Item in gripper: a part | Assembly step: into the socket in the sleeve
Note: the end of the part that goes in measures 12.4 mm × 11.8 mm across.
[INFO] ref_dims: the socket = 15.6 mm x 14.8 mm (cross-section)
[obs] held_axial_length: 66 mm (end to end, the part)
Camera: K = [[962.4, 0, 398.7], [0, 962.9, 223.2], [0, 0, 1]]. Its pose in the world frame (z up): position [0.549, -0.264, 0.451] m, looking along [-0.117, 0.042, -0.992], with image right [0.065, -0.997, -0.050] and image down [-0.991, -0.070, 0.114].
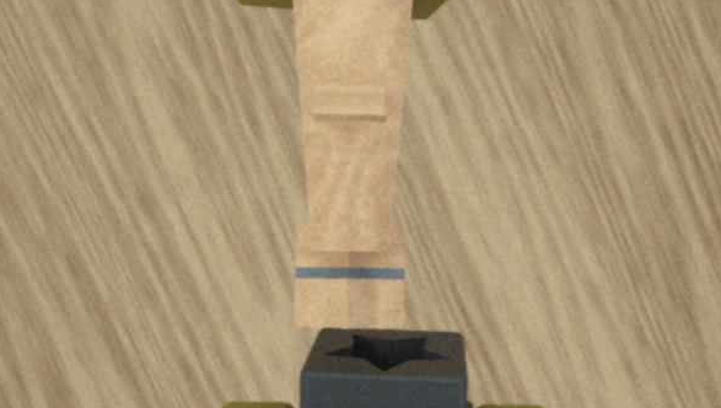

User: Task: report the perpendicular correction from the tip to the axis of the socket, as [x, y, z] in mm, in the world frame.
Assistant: [0.3, -4.3, -4.0]

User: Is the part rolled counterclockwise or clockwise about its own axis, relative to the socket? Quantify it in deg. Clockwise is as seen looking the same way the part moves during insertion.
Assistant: Counterclockwise, 3°

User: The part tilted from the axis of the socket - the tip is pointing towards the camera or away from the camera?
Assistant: Towards

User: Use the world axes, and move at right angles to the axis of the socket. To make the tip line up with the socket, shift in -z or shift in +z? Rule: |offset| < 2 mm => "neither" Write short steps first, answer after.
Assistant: Move right ≈ 4.6 mm, along [0.04, -1.00, -0.08]
Move away from the camera ≈ 3.6 mm, along [0.04, 0.08, -1.00]
z: 4.6 × -0.08 + 3.6 × -1.0 = -4.0 mm
Answer: -z

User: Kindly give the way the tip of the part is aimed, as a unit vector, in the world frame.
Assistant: [-0.98, -0.06, 0.18]

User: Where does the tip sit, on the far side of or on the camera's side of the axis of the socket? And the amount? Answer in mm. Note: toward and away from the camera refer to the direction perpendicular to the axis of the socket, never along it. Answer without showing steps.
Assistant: Camera's side, 3.6 mm

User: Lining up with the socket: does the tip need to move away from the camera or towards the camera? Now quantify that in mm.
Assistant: Away, 3.6 mm

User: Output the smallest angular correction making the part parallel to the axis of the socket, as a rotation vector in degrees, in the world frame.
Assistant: [1, -13, -2]

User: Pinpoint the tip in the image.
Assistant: (349, 326)

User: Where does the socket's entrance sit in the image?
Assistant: (387, 350)

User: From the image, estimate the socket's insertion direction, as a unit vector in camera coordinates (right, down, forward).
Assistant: [-0.03, 0.99, 0.16]

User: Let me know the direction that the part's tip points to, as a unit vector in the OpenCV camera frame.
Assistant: [-0.01, 1.00, -0.07]

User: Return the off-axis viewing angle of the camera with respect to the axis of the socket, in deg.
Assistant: 73°

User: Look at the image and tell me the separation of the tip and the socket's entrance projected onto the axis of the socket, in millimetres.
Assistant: 3.9 mm

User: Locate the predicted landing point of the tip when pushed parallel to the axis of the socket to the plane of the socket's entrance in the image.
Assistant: (349, 359)

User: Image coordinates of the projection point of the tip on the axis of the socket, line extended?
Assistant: (388, 319)
